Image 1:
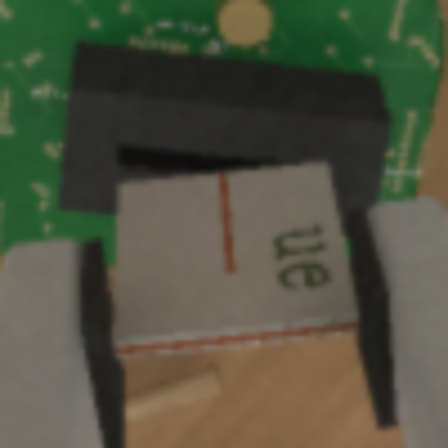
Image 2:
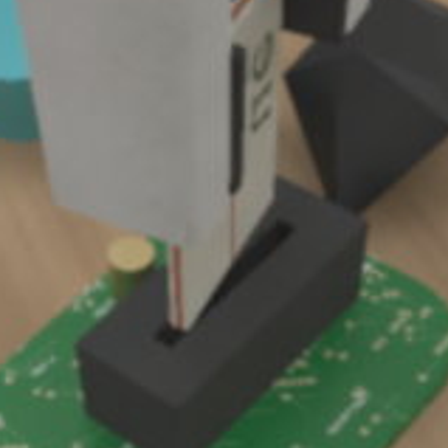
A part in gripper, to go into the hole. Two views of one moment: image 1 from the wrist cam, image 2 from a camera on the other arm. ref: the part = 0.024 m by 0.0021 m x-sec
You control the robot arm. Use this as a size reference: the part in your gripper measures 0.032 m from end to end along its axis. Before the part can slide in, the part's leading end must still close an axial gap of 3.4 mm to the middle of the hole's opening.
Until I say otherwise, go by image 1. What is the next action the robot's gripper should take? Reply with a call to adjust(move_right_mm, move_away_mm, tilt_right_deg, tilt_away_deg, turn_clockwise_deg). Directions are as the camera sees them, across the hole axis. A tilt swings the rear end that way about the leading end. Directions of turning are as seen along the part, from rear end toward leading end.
adjust(0.1, 0.2, 0, 0, 13)
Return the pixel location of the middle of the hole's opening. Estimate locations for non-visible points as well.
[223, 167]
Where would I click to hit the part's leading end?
[223, 180]
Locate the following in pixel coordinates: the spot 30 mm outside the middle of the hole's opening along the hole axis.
[235, 309]
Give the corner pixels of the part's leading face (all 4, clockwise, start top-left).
[119, 182], [327, 161], [328, 177], [121, 198]
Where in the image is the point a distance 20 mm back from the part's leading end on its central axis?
[231, 273]
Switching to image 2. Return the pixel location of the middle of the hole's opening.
[226, 280]
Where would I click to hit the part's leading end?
[224, 260]
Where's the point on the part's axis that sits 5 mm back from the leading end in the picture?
[224, 229]
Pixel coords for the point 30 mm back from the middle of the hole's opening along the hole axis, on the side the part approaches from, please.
[227, 72]
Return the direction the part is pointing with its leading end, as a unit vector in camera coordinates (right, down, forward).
[0.06, 0.57, 0.82]
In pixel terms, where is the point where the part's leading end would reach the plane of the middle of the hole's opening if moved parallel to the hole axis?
[224, 280]
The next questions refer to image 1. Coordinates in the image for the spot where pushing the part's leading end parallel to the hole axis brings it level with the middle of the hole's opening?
[222, 166]
